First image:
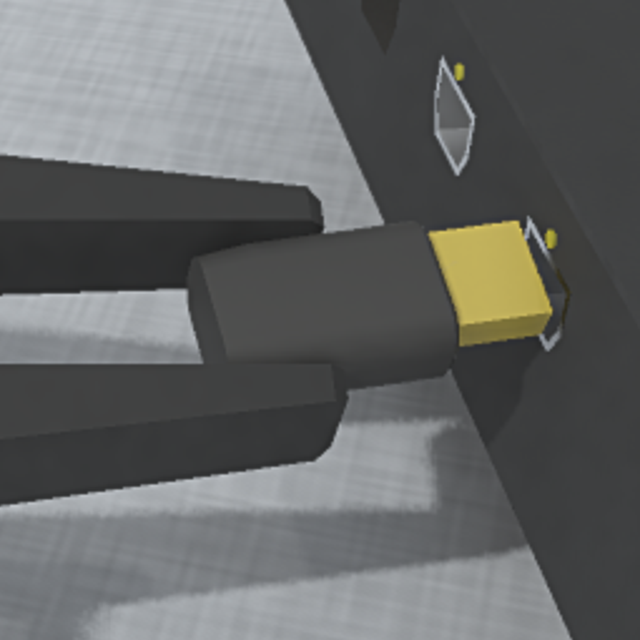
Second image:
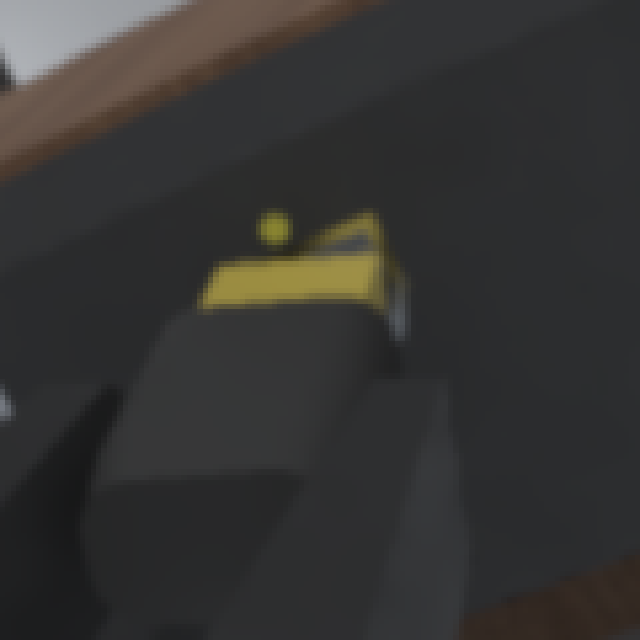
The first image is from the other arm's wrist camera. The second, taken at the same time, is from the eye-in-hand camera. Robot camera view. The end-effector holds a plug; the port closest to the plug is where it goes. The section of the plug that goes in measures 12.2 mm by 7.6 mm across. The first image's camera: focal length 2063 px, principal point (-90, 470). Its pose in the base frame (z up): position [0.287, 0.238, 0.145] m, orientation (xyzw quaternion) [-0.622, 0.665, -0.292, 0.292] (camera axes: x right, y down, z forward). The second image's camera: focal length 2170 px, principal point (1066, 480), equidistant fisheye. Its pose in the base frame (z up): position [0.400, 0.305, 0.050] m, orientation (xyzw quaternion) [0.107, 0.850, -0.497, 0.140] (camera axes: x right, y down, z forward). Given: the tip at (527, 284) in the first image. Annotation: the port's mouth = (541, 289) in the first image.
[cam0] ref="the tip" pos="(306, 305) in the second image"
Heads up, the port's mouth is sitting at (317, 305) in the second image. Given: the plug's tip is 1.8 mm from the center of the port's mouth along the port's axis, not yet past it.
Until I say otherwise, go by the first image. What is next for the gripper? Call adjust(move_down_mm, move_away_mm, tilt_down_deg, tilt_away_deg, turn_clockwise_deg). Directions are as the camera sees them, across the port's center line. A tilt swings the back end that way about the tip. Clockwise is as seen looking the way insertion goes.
adjust(0.7, 0.5, -4, 3, -20)
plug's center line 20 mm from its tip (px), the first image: (353, 309)
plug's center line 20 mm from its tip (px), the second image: (259, 425)
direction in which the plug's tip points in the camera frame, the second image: [-0.15, -0.46, 0.87]
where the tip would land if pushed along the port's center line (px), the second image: (312, 296)
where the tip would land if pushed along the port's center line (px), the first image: (543, 283)
